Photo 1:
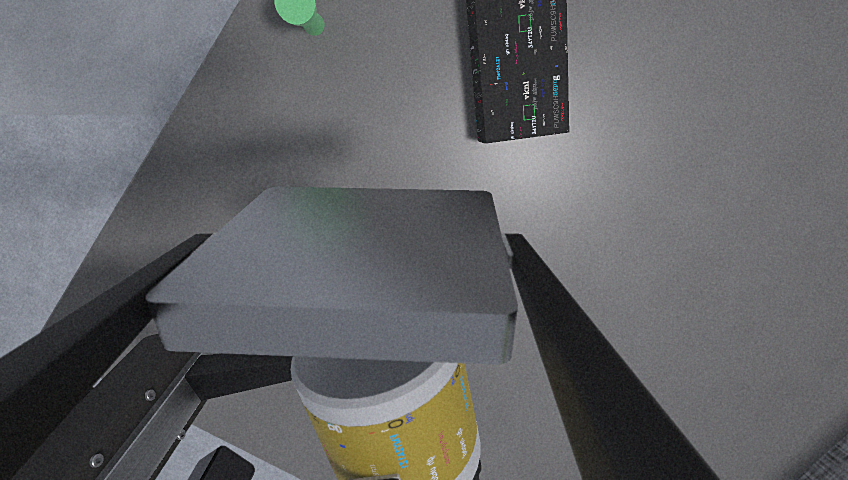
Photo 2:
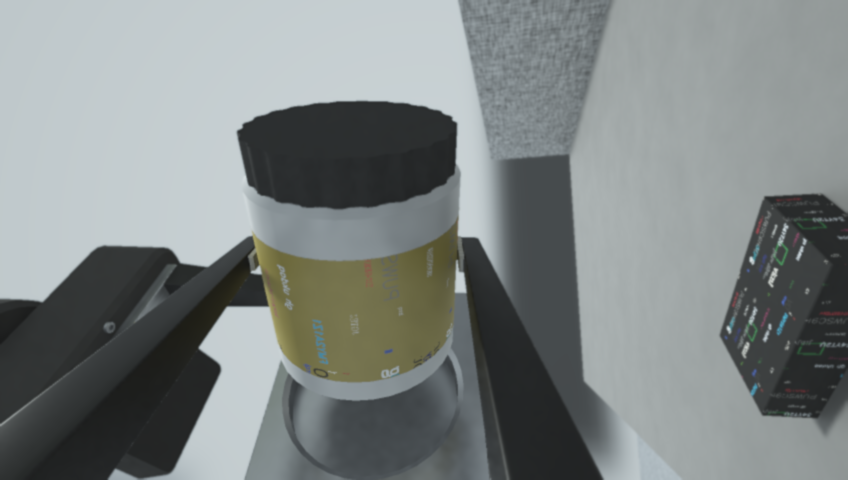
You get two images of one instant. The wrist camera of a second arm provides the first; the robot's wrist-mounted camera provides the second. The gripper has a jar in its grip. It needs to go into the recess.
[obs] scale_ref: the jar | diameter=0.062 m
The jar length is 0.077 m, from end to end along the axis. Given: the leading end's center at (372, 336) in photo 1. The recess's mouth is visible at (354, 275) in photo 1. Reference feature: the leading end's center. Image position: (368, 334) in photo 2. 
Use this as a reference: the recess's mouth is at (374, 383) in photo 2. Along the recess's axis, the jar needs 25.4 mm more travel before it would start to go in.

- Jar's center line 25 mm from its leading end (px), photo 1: (388, 385)
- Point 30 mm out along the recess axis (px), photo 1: (360, 344)
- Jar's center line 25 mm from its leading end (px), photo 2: (363, 278)
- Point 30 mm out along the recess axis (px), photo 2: (367, 338)
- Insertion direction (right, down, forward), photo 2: [0.00, 0.75, 0.66]
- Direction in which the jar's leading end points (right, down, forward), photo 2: [0.00, 0.86, 0.50]
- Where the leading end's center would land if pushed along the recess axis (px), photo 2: (373, 371)
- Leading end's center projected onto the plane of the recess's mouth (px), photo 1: (368, 277)
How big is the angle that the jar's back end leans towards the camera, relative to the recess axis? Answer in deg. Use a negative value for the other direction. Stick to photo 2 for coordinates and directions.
-11
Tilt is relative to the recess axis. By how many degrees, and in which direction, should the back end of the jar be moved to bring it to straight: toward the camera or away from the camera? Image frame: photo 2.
11°, toward the camera
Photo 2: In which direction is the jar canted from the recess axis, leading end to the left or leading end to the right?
Left
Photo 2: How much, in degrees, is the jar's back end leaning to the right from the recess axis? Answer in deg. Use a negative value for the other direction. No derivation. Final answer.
3
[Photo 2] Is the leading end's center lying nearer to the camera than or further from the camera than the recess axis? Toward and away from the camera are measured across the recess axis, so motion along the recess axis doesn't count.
Further
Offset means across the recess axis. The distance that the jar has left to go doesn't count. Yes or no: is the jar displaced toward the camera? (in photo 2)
No
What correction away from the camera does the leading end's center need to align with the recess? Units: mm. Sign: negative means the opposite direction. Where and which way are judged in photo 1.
1.7
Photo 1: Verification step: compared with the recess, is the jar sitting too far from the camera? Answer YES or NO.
NO
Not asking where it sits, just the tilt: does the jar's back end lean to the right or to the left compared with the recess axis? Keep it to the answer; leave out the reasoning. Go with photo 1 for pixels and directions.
Right
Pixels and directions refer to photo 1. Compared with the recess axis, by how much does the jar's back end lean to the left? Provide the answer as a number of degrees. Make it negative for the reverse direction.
-11
